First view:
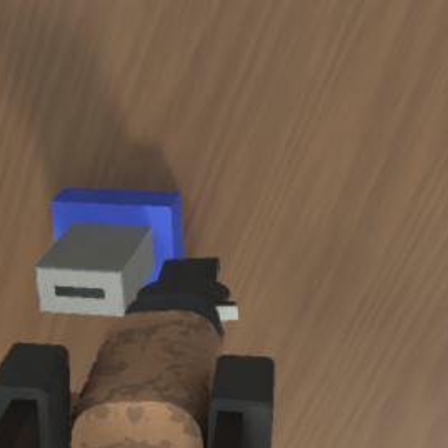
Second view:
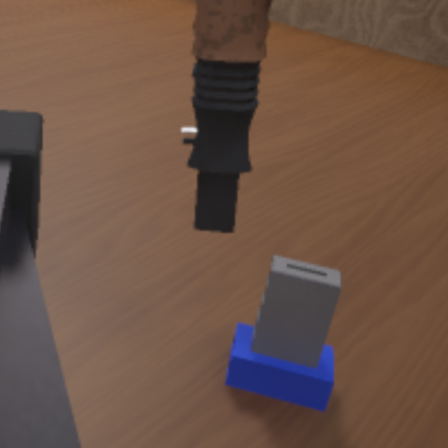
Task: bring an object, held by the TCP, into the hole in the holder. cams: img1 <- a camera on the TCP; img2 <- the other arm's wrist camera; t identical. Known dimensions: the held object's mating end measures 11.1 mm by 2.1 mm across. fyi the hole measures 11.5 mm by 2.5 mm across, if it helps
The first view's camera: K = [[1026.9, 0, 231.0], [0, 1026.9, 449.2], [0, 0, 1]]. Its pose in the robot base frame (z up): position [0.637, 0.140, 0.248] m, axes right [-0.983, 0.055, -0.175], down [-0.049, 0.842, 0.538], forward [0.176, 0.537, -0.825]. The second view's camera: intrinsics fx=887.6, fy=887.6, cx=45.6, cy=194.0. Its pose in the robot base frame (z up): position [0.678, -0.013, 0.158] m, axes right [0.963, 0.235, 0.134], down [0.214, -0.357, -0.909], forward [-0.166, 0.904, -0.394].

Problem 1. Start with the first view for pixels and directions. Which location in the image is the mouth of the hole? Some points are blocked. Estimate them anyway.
(79, 292)
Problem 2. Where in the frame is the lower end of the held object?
(192, 263)
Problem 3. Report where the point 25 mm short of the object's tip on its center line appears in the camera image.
(180, 306)
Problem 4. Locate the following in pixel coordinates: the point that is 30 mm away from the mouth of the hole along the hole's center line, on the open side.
(34, 354)
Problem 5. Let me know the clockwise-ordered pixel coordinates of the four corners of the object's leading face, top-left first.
(165, 259), (217, 257), (218, 266), (166, 268)
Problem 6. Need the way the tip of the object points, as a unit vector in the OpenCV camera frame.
[0.05, -0.47, 0.88]
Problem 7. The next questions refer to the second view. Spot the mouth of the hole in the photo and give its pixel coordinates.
(306, 270)
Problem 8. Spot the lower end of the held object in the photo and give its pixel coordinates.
(213, 230)
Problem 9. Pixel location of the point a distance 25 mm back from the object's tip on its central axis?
(220, 147)
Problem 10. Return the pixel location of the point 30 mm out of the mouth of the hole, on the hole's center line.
(333, 175)
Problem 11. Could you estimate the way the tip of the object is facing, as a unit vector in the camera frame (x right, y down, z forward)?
[0.01, 0.90, 0.44]
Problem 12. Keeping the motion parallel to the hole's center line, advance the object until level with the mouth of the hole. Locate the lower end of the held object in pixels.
(205, 265)
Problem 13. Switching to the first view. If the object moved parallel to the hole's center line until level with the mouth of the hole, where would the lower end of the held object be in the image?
(203, 242)
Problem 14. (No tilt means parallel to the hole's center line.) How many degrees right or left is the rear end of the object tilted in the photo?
7° right.
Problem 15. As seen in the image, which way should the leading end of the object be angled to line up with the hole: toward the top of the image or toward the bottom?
top
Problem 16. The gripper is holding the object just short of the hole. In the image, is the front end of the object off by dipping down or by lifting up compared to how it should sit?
down
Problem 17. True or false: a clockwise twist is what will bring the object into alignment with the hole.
True
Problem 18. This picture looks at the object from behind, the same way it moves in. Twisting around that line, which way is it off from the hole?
Counterclockwise.
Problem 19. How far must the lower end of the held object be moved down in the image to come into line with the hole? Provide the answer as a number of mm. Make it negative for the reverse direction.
13.7
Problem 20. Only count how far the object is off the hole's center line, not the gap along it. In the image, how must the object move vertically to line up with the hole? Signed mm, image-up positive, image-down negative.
-13.7 mm
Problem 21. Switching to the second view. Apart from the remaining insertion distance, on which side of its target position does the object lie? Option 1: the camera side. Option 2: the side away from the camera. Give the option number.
1
